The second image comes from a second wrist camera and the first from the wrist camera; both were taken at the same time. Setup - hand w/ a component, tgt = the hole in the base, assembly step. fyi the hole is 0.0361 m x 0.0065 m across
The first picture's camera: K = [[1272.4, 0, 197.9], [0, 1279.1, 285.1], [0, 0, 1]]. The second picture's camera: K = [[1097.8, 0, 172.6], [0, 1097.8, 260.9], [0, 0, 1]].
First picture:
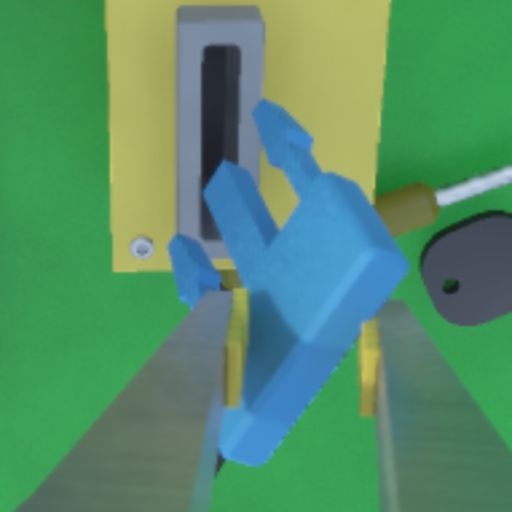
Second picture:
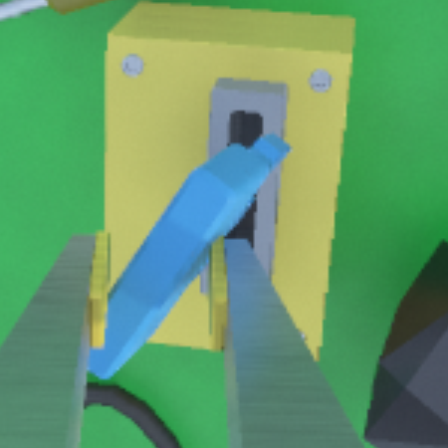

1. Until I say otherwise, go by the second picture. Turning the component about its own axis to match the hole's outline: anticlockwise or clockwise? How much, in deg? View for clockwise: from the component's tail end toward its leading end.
30° anticlockwise
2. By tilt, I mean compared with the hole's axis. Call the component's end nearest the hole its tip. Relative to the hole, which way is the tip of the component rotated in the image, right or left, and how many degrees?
Right, 11 degrees
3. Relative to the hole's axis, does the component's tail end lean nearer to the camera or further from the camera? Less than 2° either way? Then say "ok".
nearer
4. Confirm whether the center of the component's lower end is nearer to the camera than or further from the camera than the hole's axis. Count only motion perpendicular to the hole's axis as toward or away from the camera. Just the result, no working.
nearer
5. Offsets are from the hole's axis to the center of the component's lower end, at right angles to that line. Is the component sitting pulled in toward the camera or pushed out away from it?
Pulled in toward the camera, 2 mm.
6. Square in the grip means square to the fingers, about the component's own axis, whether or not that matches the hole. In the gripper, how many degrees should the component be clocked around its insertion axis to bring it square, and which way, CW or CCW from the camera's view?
32° CCW
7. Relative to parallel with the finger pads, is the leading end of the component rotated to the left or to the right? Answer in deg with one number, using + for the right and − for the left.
19
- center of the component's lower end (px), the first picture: x=224, y=180
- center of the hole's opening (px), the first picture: x=219, y=146
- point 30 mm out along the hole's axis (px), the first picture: x=236, y=227
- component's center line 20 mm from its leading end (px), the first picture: x=256, y=247
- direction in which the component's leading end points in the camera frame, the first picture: [-0.23, -0.58, 0.78]
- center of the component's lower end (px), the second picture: x=235, y=203
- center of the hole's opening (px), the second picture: x=240, y=199
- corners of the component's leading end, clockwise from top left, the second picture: x=271, y=131, x=292, y=147, x=202, y=272, x=182, y=256
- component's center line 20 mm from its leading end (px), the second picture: x=204, y=230
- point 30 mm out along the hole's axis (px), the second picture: x=221, y=261
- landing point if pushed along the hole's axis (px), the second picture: x=240, y=188
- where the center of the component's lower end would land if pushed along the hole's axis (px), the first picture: x=220, y=159
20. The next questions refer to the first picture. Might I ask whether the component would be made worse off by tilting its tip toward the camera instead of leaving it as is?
Yes
